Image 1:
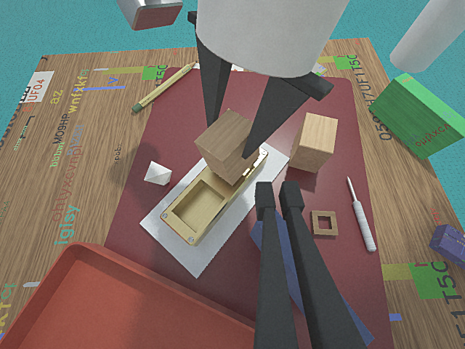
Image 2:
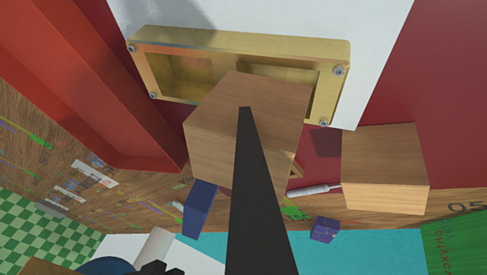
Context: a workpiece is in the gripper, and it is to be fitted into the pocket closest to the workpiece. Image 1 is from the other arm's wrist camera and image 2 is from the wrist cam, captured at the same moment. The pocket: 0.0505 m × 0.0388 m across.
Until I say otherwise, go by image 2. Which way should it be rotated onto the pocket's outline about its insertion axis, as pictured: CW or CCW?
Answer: CCW

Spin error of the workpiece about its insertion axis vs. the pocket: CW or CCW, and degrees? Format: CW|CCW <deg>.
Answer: CW 3

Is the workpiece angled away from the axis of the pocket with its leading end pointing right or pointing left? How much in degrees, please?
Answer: 4° right

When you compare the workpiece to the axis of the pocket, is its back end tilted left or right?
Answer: left

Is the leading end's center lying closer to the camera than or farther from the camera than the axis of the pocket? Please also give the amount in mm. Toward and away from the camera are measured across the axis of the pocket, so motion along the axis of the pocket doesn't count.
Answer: 2.3 mm farther

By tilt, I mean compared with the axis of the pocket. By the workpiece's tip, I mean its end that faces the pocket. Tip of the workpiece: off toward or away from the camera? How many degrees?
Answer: Away, 7°

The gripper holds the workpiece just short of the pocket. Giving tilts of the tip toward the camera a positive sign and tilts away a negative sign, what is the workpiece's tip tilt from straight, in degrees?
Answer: -7°

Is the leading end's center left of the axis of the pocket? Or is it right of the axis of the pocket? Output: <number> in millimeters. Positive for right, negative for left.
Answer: -2.3

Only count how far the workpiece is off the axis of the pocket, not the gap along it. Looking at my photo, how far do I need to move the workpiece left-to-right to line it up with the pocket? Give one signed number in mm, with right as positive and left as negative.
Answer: +2.3 mm
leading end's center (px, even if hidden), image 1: (234, 161)
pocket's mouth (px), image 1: (234, 163)
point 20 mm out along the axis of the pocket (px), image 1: (234, 155)
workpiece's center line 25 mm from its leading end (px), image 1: (230, 150)
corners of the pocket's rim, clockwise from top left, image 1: (235, 141), (259, 157), (234, 187), (209, 169)
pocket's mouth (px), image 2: (274, 92)
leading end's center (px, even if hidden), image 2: (266, 104)
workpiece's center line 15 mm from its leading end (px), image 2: (260, 117)
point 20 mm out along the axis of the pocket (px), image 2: (267, 112)
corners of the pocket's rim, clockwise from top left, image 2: (235, 61), (320, 71), (309, 119), (240, 108)
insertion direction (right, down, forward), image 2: [0.29, -0.74, 0.61]
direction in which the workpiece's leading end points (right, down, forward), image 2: [0.34, -0.64, 0.69]
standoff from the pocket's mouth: 10.8 mm
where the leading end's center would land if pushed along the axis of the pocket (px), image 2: (270, 93)
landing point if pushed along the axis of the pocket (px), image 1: (234, 165)

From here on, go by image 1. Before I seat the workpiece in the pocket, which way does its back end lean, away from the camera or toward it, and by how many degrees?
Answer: Away from the camera, by 3 degrees.

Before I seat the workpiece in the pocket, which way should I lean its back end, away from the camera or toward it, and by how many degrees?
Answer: Toward the camera, by 3 degrees.
